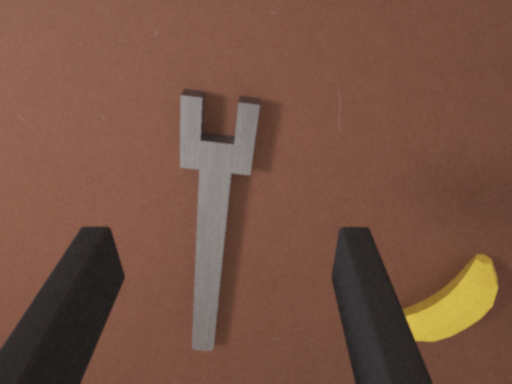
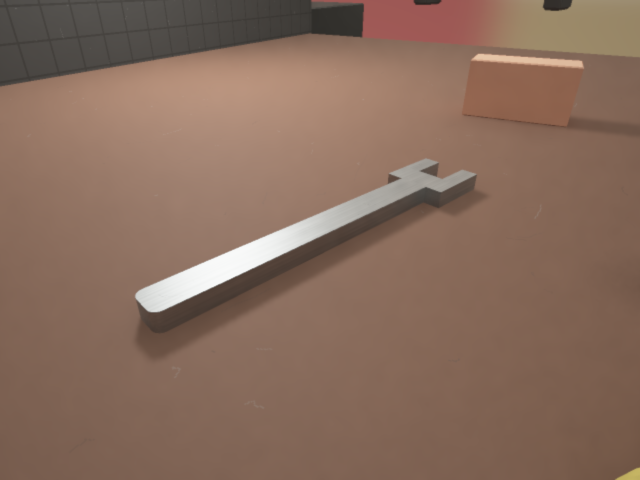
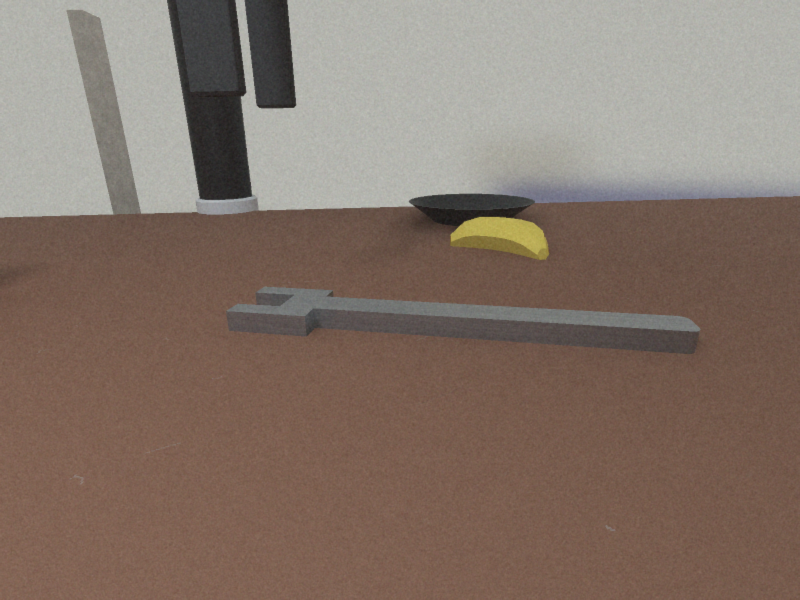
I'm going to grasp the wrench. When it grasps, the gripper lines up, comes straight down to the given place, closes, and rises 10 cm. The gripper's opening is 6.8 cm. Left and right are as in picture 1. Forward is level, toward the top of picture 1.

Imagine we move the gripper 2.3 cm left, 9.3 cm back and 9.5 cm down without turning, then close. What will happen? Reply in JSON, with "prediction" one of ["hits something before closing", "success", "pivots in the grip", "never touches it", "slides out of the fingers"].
{"prediction": "never touches it"}

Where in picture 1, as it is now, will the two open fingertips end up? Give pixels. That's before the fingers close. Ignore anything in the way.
(160, 254) and (259, 254)

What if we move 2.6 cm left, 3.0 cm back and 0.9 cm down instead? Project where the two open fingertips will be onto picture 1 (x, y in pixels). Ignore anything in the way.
(76, 293) and (252, 293)

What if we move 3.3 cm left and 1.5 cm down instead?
(41, 221) and (233, 221)

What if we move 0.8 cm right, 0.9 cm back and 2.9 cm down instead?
(169, 217) and (338, 218)

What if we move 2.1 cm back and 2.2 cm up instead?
(111, 352) and (338, 353)

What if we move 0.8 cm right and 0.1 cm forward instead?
(144, 249) and (359, 250)

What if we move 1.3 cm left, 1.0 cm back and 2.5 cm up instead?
(50, 339) and (297, 340)

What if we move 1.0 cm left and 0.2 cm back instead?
(91, 255) and (302, 256)

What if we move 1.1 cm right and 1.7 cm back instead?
(163, 288) and (360, 289)
